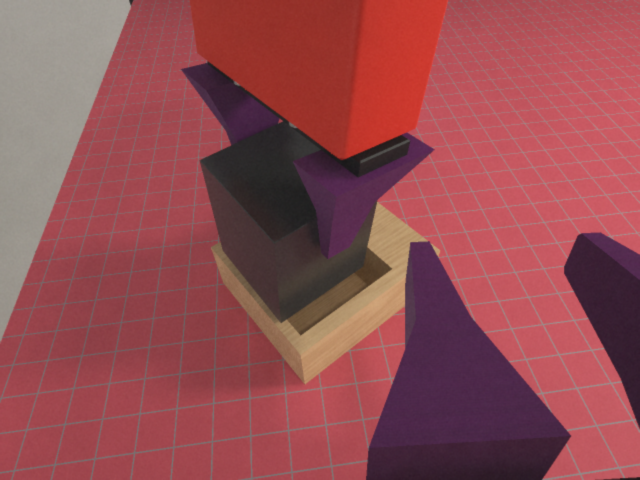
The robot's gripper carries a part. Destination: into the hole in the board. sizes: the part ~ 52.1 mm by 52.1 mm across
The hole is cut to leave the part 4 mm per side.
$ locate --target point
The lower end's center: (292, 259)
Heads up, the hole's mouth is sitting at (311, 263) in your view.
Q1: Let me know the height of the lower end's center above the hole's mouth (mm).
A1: 4.5
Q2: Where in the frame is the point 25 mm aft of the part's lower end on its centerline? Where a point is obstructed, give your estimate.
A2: (291, 229)
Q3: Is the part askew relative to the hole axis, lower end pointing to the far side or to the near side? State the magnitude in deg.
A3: 5 deg to the far side
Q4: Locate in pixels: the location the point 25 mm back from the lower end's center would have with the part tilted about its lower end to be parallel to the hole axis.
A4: (288, 226)
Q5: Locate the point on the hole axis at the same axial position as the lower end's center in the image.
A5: (311, 258)
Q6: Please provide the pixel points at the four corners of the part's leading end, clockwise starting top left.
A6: (222, 251), (302, 205), (363, 266), (281, 323)
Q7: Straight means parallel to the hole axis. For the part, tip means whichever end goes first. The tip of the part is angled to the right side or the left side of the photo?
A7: It is angled to the left side.
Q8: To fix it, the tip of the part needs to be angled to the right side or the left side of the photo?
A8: It needs to be angled to the right side.
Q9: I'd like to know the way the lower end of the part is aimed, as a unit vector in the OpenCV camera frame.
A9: [-0.04, 0.59, 0.81]
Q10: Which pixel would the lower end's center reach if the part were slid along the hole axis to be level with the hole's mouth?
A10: (293, 264)
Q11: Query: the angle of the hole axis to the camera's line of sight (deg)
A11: 37
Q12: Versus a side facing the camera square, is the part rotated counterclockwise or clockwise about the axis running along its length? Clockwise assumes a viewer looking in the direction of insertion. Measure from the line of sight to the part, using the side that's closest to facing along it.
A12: Counterclockwise
